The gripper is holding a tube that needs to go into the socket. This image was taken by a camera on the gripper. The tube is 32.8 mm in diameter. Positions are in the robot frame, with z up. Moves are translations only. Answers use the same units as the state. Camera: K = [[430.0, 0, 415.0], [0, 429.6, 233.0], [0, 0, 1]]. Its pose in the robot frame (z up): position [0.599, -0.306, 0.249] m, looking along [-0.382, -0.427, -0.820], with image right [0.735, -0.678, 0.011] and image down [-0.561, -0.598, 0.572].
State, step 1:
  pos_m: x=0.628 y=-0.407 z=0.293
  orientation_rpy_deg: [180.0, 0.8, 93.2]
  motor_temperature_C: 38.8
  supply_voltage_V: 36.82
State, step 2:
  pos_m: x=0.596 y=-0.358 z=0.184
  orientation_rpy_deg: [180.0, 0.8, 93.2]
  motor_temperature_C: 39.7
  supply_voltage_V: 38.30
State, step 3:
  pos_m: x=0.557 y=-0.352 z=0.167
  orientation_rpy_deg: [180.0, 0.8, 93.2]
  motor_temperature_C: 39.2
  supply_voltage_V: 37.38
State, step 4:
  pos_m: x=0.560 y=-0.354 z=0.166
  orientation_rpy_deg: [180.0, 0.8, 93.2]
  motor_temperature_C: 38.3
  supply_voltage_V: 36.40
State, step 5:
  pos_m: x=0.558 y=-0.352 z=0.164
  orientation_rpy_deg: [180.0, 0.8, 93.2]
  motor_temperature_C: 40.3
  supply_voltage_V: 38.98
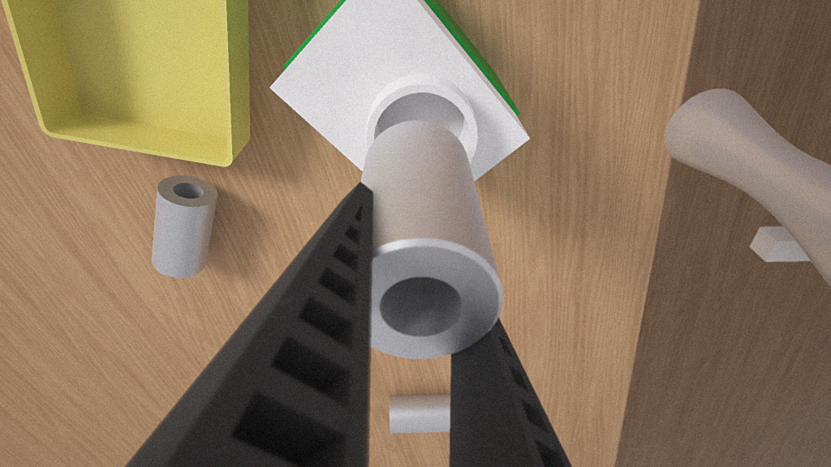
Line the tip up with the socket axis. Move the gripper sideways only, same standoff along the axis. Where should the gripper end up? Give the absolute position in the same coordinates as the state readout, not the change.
x=0.560 y=-0.353 z=0.164
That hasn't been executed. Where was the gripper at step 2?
x=0.596 y=-0.358 z=0.184
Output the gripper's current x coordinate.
0.558 m
